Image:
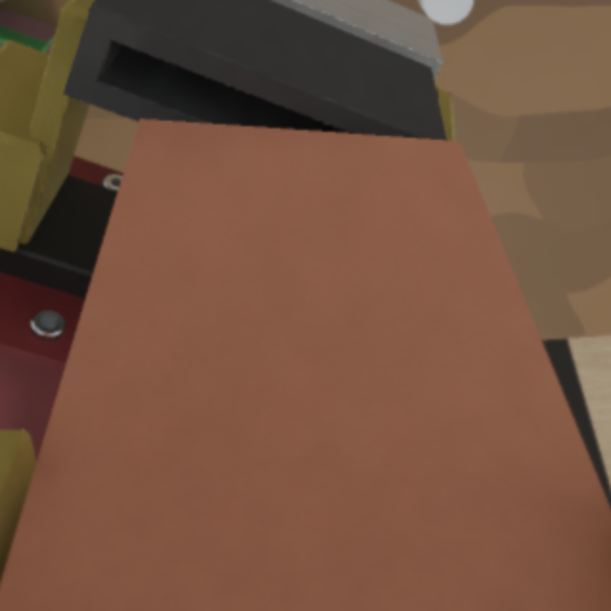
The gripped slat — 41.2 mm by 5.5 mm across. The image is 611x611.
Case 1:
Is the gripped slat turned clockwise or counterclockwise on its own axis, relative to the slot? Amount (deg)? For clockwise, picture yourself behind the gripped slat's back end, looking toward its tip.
16.5° counterclockwise

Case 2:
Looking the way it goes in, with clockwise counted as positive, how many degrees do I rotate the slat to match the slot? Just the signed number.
+16.5

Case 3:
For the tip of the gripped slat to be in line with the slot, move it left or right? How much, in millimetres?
6 mm left

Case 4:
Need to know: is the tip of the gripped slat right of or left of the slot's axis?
Right

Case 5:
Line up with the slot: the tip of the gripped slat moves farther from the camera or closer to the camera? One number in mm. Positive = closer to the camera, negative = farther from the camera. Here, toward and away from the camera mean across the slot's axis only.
1

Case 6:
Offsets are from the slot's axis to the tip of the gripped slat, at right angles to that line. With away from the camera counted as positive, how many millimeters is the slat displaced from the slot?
1 mm

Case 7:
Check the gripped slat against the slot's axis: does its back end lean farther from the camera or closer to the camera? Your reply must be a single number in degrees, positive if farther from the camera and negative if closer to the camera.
0.8
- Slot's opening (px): (260, 121)
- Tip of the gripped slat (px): (303, 148)
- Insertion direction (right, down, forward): [-0.07, -0.44, 0.90]
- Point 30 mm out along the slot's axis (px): (231, 240)
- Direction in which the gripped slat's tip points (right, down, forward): [-0.15, -0.46, 0.87]
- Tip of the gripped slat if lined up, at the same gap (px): (258, 130)
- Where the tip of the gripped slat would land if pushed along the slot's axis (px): (304, 139)
